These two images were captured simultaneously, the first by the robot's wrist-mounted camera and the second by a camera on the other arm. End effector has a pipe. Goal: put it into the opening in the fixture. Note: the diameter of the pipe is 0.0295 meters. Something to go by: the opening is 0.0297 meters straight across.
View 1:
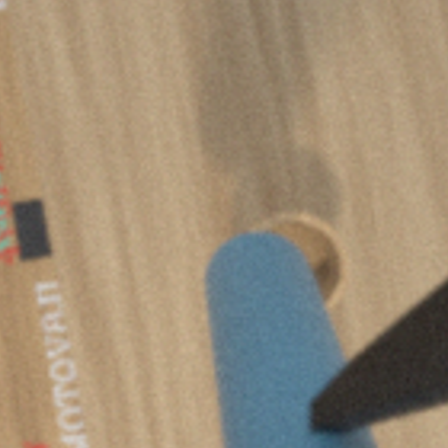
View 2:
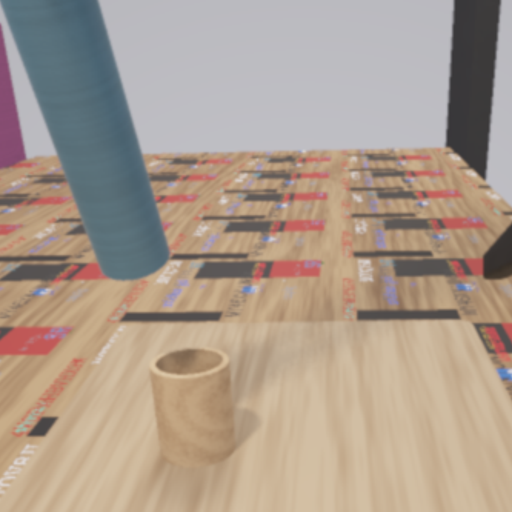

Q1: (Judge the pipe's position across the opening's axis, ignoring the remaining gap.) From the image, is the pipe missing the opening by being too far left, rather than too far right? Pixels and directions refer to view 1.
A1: Yes
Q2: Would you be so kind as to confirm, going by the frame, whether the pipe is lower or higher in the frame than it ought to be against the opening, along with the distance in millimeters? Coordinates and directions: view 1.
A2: Lower, 5.3 mm
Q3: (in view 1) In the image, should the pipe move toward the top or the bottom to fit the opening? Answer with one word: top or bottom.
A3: top
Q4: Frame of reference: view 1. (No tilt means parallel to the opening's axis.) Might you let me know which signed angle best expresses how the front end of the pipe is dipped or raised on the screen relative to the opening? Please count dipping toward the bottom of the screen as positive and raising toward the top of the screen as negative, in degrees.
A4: -20.6°
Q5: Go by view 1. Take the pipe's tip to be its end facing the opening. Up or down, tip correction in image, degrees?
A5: Down 20.6°
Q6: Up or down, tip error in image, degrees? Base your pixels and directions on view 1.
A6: Up 20.6°
